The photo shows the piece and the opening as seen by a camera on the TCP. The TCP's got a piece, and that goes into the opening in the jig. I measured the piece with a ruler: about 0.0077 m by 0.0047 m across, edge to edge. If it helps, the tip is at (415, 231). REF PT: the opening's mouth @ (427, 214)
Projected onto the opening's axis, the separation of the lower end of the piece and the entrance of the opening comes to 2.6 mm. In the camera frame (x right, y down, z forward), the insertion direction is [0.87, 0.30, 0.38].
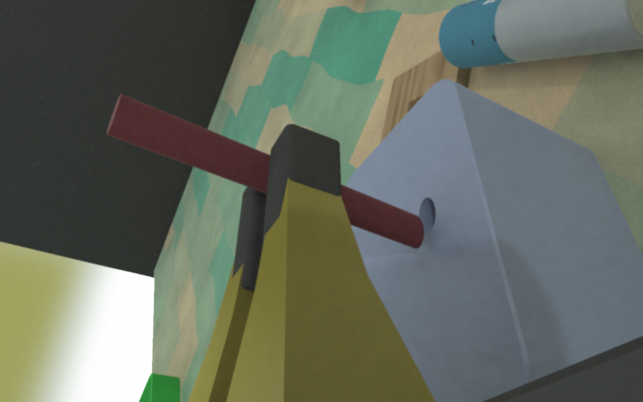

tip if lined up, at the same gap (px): (416, 210)
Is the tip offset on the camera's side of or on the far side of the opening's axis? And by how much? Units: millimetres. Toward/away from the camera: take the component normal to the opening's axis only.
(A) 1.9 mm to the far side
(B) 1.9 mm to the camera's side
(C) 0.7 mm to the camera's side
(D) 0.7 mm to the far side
B
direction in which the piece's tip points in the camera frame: [0.83, 0.32, 0.46]
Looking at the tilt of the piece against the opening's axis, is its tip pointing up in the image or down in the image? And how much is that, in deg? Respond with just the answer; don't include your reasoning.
2 degrees down
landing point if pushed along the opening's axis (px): (425, 235)
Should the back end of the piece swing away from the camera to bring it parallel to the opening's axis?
yes
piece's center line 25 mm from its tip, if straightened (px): (301, 192)
